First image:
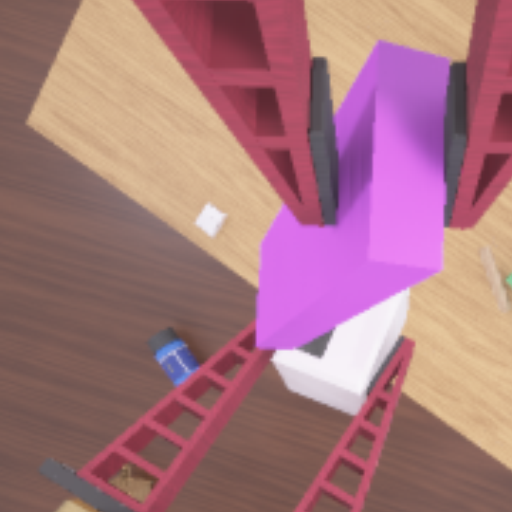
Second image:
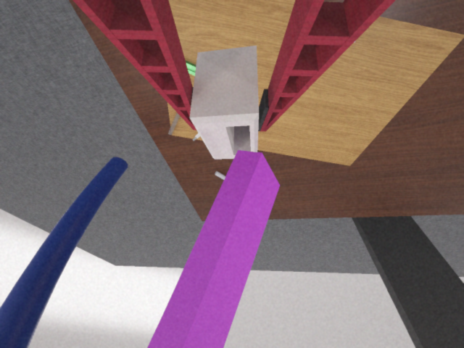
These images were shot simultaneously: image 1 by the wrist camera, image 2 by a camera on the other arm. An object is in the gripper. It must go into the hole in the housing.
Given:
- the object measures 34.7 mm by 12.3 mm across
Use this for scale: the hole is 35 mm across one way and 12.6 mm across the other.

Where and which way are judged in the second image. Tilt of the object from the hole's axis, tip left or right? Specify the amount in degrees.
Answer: Right, 22 deg
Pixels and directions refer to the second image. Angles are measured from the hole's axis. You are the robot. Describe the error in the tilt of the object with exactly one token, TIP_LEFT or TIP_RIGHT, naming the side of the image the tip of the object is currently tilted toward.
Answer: TIP_RIGHT
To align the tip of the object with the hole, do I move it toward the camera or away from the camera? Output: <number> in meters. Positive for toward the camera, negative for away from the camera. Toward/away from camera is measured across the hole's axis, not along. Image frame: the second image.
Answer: -0.0086
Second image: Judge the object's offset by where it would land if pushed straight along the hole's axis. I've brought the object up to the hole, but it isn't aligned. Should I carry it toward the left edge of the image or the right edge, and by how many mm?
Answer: The left edge, 11.7 mm
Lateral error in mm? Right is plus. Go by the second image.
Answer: 11.7 mm
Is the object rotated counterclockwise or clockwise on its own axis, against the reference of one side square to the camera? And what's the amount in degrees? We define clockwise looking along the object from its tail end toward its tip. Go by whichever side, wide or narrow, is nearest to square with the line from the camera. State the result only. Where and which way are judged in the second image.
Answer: Counterclockwise, 27 deg
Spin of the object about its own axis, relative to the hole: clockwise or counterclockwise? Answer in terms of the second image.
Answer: Counterclockwise
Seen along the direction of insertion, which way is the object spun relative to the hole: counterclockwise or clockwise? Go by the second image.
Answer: It's spun counterclockwise.
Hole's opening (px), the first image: (324, 310)
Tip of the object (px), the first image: (276, 297)
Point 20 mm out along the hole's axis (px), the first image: (319, 289)
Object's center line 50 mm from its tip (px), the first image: (309, 262)
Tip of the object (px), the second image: (261, 169)
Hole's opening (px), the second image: (240, 142)
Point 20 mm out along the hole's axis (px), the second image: (240, 173)
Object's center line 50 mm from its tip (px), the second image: (222, 268)
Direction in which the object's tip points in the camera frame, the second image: [0.39, -0.88, 0.28]
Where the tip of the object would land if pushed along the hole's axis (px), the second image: (260, 134)
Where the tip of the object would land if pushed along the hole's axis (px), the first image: (285, 319)
